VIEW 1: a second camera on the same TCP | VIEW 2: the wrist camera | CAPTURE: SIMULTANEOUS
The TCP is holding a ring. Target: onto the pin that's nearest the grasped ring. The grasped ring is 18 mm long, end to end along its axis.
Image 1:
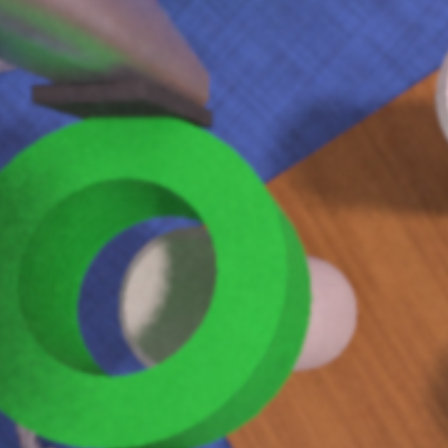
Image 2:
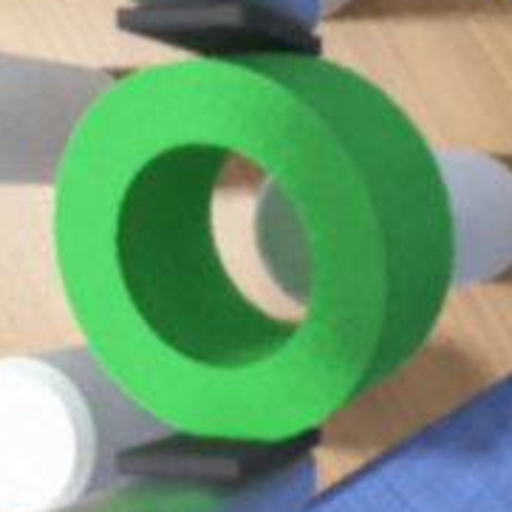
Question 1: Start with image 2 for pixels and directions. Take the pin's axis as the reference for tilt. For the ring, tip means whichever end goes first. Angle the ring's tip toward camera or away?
away

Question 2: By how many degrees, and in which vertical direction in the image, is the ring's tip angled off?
9° up

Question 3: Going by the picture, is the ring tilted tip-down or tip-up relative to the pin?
tip-up
